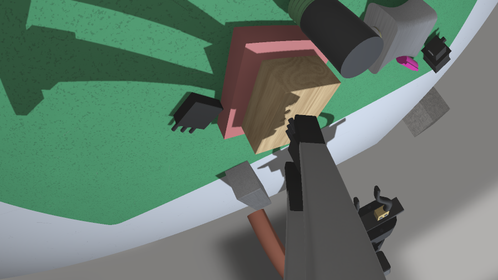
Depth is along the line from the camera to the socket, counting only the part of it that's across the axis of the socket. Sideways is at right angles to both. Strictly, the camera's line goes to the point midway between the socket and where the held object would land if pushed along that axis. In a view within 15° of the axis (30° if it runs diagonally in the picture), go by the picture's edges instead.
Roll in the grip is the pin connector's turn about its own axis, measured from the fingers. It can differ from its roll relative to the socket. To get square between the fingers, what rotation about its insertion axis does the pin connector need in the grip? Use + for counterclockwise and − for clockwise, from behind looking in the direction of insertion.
-19°
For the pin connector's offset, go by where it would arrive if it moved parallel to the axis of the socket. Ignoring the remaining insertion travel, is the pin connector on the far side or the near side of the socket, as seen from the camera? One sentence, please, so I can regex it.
It is on the far side.
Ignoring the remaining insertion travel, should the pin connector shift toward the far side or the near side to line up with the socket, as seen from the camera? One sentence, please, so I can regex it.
It should shift toward the near side.
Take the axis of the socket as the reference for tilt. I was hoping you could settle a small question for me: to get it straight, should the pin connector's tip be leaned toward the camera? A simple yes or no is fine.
No
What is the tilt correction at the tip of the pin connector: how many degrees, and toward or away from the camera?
4° away from the camera
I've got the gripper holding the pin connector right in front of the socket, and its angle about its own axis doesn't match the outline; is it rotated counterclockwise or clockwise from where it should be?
It's rotated 19° counterclockwise from where it should be.
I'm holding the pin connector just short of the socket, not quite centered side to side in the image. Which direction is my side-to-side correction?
Rightward.
